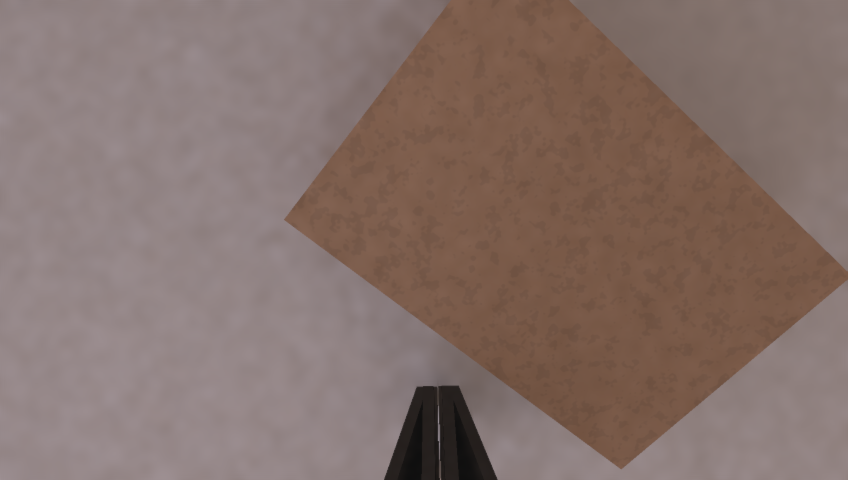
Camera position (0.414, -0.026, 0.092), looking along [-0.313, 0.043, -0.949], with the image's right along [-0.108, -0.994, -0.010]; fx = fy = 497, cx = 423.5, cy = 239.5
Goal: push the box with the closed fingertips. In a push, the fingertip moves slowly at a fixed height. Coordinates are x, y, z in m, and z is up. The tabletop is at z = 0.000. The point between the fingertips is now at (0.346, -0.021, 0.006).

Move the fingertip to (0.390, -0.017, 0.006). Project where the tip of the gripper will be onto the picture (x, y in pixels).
(389, 217)

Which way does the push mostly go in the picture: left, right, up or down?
up

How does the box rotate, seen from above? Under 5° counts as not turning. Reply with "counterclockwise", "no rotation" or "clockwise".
clockwise
